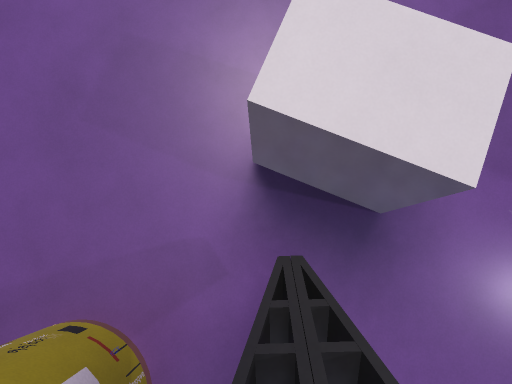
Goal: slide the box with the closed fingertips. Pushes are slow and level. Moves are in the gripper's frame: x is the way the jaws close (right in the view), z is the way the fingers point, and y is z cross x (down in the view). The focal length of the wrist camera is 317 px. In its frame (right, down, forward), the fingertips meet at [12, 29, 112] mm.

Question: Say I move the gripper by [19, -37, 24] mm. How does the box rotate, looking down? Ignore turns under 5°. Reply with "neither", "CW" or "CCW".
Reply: neither

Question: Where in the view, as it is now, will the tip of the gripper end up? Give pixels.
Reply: [335, 152]

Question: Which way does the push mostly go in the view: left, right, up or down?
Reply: up

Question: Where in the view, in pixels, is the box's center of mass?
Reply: [351, 119]

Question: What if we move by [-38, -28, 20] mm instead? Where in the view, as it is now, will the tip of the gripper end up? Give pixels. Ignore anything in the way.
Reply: [185, 183]
